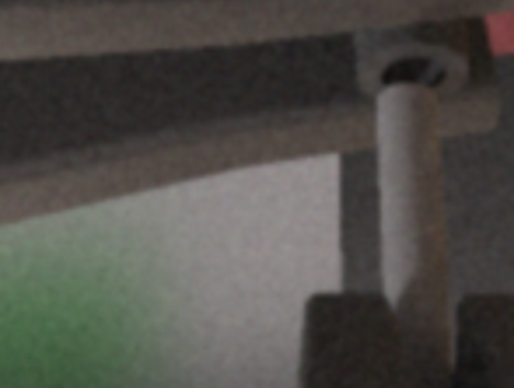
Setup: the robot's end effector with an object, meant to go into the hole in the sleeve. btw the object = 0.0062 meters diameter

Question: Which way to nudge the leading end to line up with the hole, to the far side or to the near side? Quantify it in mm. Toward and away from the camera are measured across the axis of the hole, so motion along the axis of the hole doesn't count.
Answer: near side, 1.5 mm

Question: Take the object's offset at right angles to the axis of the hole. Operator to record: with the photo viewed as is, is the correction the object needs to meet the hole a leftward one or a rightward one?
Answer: Rightward

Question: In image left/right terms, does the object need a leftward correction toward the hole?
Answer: No

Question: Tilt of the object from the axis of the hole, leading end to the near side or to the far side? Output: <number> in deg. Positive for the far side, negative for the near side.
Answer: 0
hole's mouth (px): [412, 75]
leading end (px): [407, 100]
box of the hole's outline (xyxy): [379, 56, 446, 93]
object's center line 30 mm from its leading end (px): [419, 365]
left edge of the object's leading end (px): [376, 102]
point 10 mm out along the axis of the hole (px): [417, 159]
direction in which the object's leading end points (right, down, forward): [-0.01, -0.92, 0.39]
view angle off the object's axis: 58°
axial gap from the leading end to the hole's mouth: 2.0 mm
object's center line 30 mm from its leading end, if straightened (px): [419, 366]
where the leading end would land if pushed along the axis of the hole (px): [406, 83]
